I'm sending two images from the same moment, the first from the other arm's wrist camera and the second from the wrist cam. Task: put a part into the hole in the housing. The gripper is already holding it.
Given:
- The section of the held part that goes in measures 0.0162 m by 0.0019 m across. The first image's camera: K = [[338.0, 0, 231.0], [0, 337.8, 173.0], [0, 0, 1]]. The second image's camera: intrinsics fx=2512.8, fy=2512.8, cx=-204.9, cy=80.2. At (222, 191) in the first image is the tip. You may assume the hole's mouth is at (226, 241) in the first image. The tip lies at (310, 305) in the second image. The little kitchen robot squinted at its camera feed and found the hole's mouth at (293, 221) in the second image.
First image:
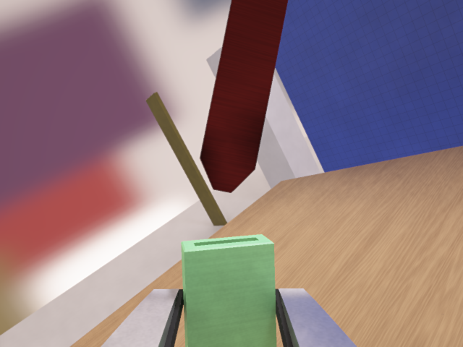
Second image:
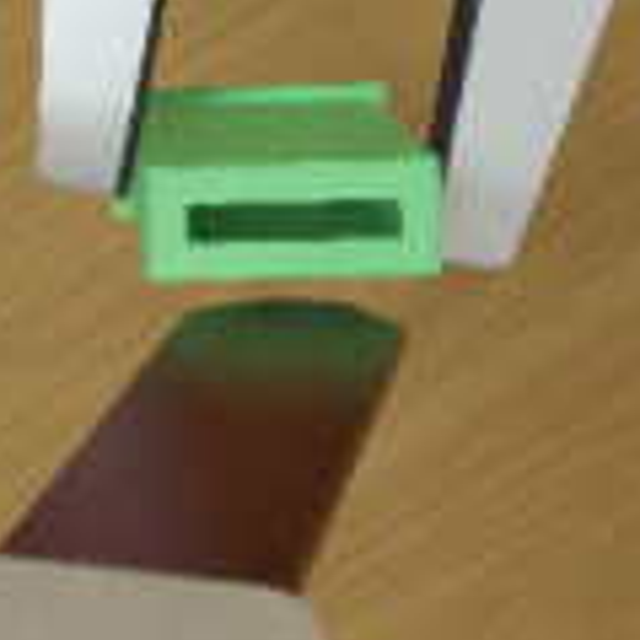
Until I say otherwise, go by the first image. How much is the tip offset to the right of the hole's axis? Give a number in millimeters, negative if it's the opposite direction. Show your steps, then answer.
Tip at (222, 191), hole at (226, 241)
Gap along the axis ≈ 13.4 mm
Pushed straight in, it lands at (223, 237)
Its miss has a component of 2.7 px left
Scale that way ≈ 3.57 px/mm
Offset = 2.7 / 3.57 = 0.8 mm
Final answer: -0.8

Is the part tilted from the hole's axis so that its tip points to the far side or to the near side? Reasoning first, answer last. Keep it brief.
If it were straight, the part would be seen about 84° from end-on
It's seen about 89° from end-on
Its back end leans 89 - 84 = 5° to the far side, so its tip points to the near side
Final answer: near side

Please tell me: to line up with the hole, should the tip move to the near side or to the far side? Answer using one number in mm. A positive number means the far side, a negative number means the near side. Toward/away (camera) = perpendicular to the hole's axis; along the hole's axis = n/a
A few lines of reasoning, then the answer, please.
Tip at (222, 191), hole at (226, 241)
Gap along the axis ≈ 13.4 mm
Pushed straight in, it lands at (223, 237)
Its miss has a component of 4.0 px to the far side
Scale that way ≈ 0.9 px/mm
Offset = 4.0 / 0.9 = 4.4 mm
Final answer: -4.4

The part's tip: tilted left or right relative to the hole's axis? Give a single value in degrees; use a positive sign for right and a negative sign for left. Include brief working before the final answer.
Tip at (222, 191)
50 mm back along its center line: (255, 22)
If it were straight, that would be at (215, 11)
The difference has a component of 40.2 px right
At about 3.53 px/mm, that's 40.2 / 3.53 = 11.4 mm
Its back end leans asin(11.4 / 50) = 13° that way, so its tip points left
Final answer: -13

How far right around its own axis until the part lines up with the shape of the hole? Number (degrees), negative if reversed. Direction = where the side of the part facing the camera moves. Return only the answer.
3
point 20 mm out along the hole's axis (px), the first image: (223, 168)
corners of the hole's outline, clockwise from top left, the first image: (193, 242), (255, 237), (259, 240), (195, 246)
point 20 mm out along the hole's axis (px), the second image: (320, 263)
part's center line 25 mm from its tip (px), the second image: (259, 389)
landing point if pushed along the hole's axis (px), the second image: (293, 274)
